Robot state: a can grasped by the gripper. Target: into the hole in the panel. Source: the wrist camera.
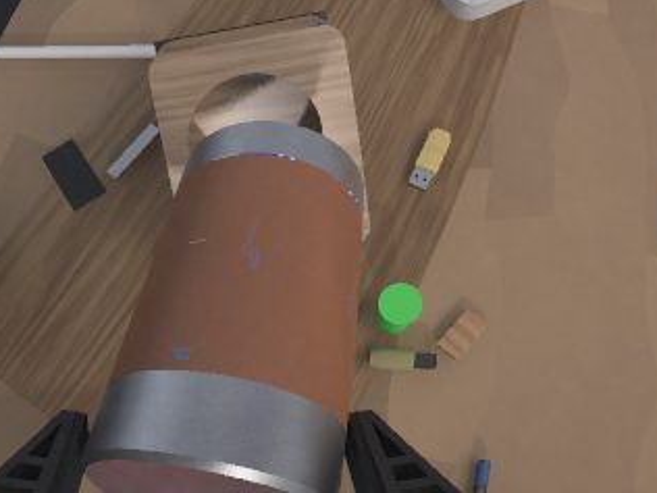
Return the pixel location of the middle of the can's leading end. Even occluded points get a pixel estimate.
(274, 185)
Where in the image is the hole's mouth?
(255, 139)
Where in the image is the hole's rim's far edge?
(269, 200)
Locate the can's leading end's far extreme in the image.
(294, 238)
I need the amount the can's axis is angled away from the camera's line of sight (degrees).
46 degrees
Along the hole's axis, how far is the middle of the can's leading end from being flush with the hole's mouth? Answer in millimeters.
Hard to tell at this size: about 62 to 94 mm. A closer look would help.
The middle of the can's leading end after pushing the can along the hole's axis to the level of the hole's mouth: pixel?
(258, 124)
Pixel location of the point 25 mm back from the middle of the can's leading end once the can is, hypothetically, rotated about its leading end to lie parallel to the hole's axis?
(280, 213)
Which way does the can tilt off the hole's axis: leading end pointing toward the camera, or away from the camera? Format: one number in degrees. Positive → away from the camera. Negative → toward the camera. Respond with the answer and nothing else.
-22
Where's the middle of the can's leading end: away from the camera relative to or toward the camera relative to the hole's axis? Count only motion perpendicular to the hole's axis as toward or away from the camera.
toward
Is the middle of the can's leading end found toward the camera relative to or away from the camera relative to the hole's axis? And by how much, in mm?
toward, 7.3 mm
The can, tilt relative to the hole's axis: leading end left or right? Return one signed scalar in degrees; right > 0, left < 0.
17
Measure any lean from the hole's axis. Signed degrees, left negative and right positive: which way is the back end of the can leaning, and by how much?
-17°
